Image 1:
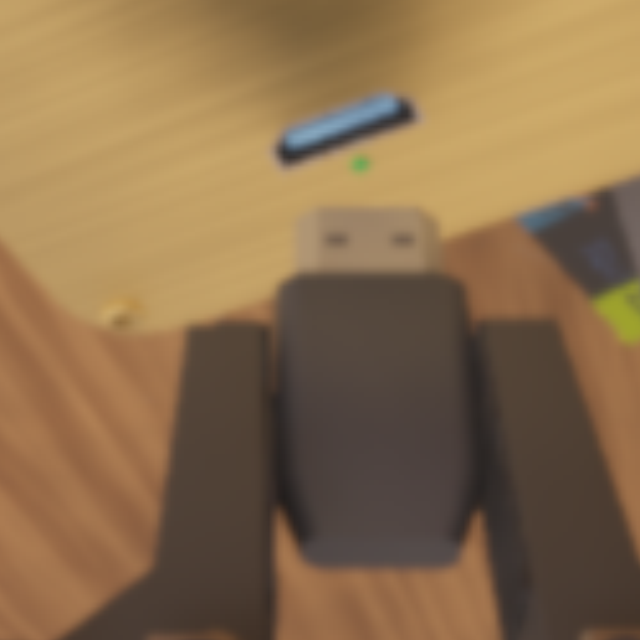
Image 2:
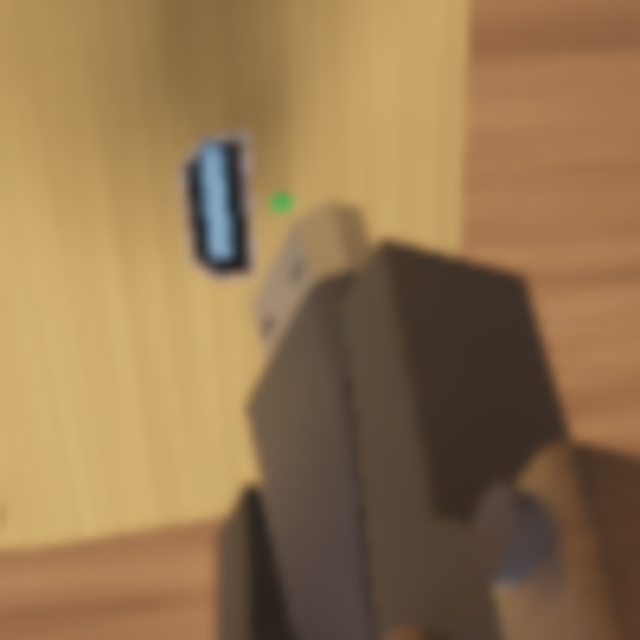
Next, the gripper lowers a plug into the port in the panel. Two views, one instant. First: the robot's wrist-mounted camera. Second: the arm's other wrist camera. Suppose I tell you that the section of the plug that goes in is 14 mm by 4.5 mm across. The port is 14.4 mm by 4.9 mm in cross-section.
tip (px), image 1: (367, 220)
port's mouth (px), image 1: (342, 129)
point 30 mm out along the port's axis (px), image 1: (381, 382)
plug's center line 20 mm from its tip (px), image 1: (374, 395)
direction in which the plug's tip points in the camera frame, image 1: [0.02, -0.82, 0.58]
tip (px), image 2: (298, 263)
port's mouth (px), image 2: (218, 211)
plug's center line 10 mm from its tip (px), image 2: (324, 358)
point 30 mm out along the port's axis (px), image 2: (286, 481)
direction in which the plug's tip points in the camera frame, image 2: [-0.15, -0.76, 0.64]
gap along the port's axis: 7.6 mm
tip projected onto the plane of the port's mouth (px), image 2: (280, 204)
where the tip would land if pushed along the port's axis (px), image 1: (357, 163)
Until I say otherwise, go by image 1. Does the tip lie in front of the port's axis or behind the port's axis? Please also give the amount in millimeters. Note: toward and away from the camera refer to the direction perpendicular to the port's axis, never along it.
behind, 5.1 mm
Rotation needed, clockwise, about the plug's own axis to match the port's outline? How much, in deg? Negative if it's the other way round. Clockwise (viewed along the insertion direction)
-23.8
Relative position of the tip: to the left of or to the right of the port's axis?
right
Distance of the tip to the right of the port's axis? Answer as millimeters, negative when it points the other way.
1.0
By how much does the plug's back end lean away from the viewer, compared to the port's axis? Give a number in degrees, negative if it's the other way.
1.2
